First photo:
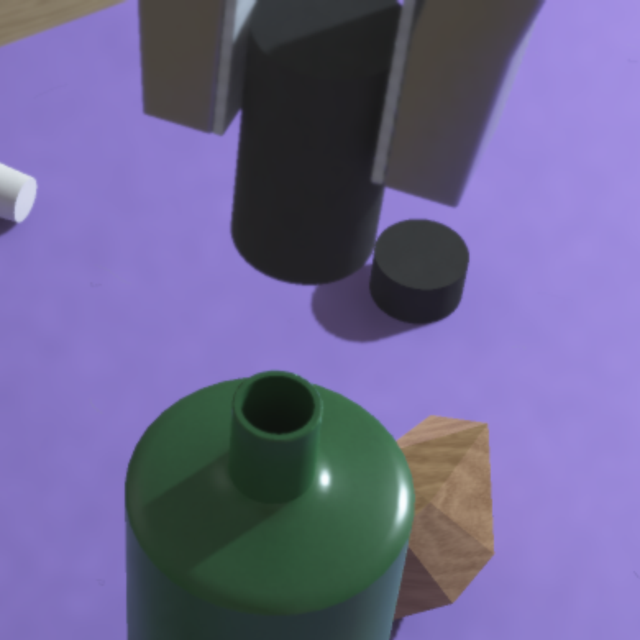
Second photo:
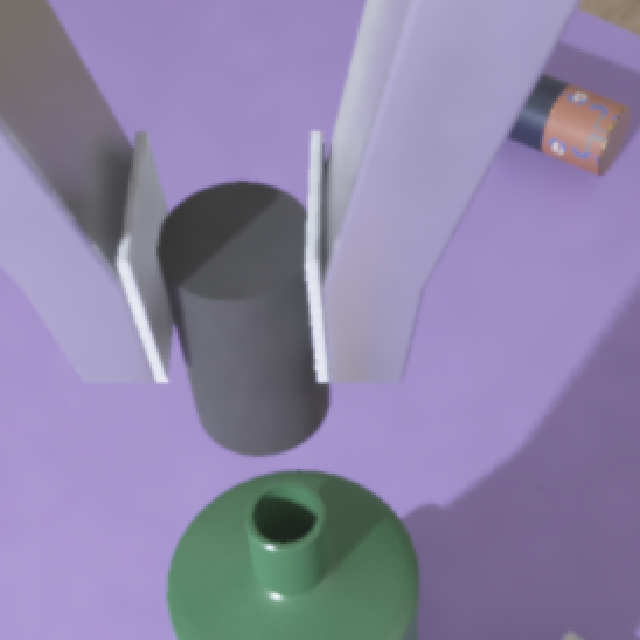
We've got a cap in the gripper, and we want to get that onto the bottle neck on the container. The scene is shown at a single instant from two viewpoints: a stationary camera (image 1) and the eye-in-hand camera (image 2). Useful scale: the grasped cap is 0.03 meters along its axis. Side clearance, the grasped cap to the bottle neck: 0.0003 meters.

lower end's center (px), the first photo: (302, 233)
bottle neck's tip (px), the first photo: (277, 404)
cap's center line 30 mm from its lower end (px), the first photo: (331, 25)
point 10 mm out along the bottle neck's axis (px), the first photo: (282, 354)
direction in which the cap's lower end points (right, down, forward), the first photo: [-0.05, 0.63, 0.78]
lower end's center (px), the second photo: (263, 400)
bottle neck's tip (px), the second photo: (285, 514)
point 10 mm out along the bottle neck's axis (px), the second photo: (280, 475)
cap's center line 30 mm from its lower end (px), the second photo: (235, 238)
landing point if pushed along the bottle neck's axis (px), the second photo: (280, 525)
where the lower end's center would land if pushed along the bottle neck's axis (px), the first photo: (286, 395)
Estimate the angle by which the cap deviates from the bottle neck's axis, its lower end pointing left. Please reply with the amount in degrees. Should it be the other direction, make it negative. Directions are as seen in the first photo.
1.6
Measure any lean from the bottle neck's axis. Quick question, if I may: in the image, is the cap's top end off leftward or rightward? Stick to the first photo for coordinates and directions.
It is off 1.6° rightward.
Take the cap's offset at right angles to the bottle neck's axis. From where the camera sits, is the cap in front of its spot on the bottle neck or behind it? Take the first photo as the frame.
behind
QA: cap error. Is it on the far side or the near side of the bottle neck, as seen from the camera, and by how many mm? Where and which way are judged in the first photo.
Far side, 2 mm
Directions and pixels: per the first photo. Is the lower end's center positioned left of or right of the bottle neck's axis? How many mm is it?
right, 1 mm
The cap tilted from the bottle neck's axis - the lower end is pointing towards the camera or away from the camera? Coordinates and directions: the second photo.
away
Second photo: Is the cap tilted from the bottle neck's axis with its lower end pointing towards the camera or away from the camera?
away
